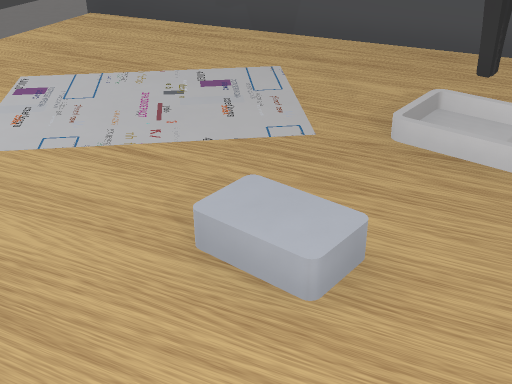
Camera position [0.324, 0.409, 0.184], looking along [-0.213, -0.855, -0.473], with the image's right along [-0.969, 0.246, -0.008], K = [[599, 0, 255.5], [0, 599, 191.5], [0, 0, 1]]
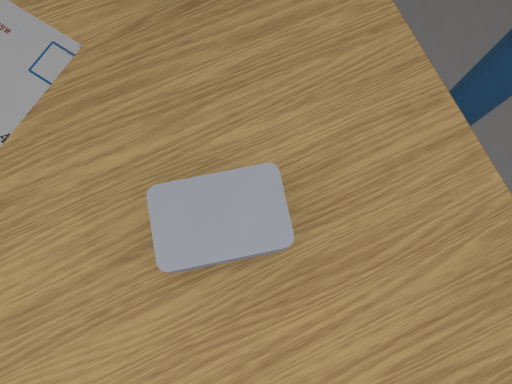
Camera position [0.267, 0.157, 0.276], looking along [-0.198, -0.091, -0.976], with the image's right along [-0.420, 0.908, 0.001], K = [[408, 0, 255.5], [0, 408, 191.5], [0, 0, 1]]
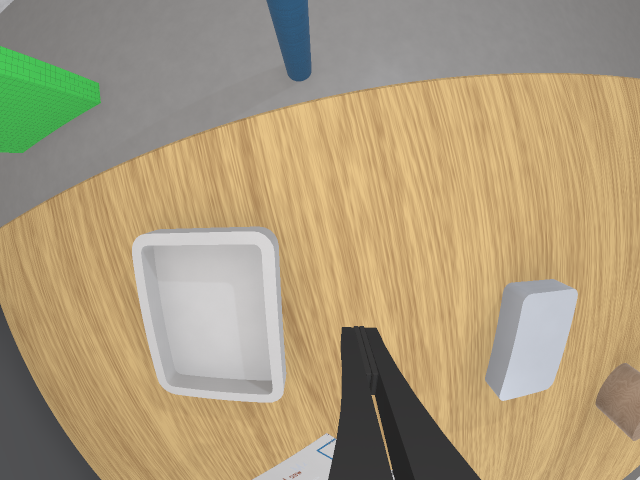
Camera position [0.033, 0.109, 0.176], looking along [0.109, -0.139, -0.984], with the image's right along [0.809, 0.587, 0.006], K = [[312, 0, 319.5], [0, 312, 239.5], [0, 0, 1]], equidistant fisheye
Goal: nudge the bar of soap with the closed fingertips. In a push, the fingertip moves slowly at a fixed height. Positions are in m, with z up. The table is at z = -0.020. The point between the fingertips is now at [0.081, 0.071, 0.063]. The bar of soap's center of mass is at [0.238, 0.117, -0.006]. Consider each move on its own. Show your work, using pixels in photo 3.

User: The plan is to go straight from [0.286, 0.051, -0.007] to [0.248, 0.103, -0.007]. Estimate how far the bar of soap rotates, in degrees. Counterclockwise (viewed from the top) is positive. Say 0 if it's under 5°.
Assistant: Center of mass: [531, 340]
Path: [507, 417] to [526, 358]
The line of the push goes through the center of mass.
That leaves almost no lever to turn it.
Answer: 0

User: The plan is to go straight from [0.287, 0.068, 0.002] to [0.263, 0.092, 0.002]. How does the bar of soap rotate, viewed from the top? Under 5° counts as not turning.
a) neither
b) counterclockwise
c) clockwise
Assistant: Center of mass: [531, 340]
Path: [524, 409] to [531, 379]
Looking along the push, its line passes 0.001 m right of the center of mass.
That leaves almost no lever to turn it.
Answer: a

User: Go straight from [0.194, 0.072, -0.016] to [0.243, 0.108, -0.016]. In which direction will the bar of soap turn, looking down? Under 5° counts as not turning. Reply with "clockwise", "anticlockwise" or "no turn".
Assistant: Center of mass: [531, 340]
Path: [460, 355] to [522, 346]
Looking along the push, its line passes 0.010 m right of the center of mass.
Pushing on the right turns it counterclockwise.
Answer: anticlockwise
